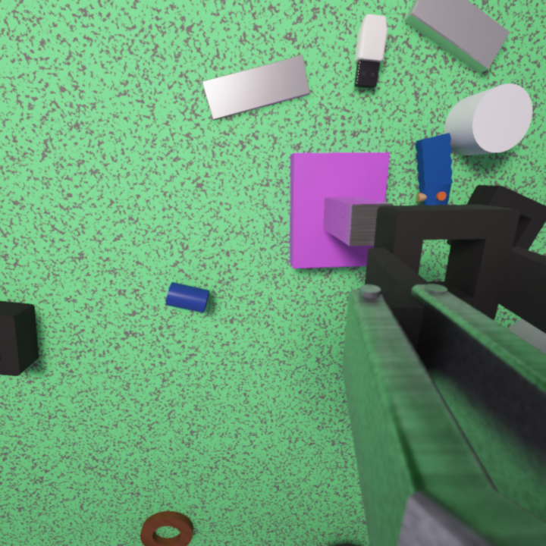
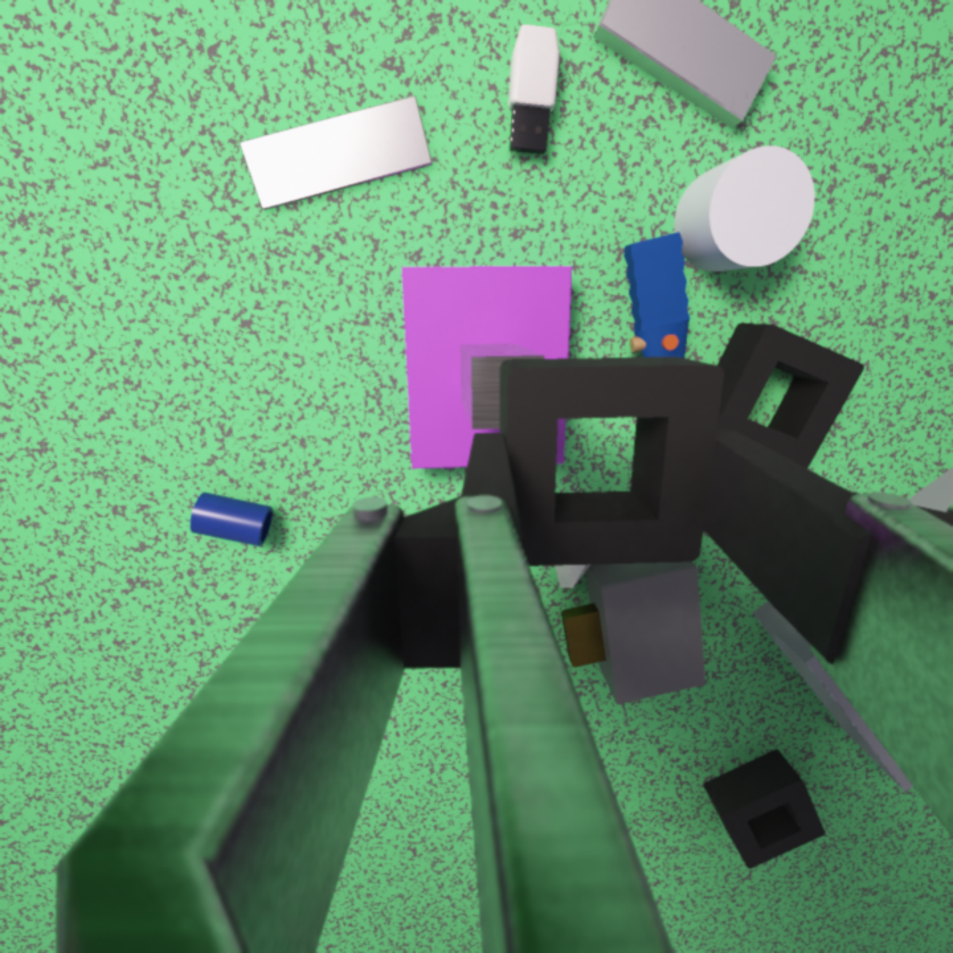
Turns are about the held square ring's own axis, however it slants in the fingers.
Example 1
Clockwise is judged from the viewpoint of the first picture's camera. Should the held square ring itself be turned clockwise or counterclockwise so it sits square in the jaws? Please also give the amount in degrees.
0°
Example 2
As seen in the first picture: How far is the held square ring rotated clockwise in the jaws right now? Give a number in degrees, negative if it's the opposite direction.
0
